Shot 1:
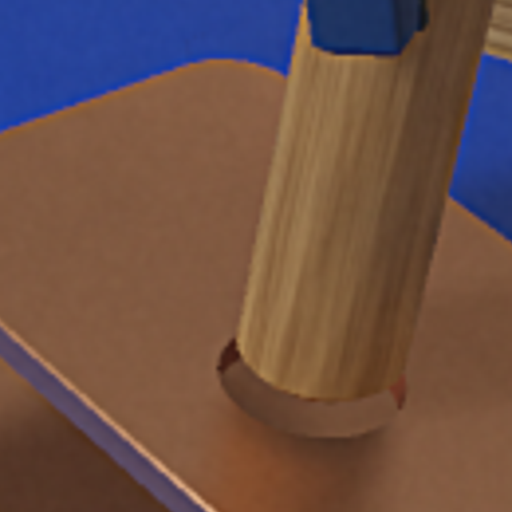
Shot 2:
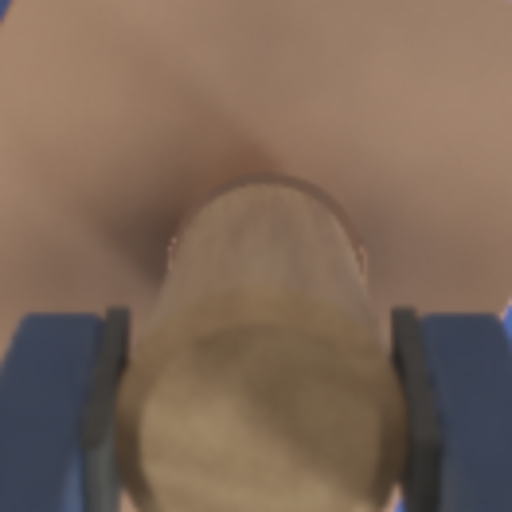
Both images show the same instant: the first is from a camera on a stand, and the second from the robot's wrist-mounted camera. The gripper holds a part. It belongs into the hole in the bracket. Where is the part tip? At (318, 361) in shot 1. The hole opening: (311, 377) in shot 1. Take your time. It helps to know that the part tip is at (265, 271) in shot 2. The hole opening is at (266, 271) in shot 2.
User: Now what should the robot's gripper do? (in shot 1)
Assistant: It's lined up and straight, so guide it straight in.
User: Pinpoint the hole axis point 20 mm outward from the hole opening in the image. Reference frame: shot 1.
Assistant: (341, 239)
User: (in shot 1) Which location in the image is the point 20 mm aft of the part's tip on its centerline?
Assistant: (349, 221)
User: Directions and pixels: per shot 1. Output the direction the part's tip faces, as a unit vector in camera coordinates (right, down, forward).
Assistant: [0.01, 0.74, 0.67]
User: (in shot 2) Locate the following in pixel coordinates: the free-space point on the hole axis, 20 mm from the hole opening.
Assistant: (267, 304)
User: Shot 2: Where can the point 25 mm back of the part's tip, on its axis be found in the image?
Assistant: (263, 314)
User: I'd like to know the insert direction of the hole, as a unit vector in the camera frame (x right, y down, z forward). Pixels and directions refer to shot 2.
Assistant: [0.00, -0.05, 1.00]
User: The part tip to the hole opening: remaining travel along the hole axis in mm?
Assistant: 2 mm
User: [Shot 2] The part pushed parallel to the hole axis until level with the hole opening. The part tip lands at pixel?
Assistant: (264, 268)
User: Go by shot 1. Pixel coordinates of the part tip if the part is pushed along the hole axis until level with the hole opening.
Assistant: (315, 377)
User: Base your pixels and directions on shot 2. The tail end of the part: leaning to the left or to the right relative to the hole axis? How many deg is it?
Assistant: 0 degrees
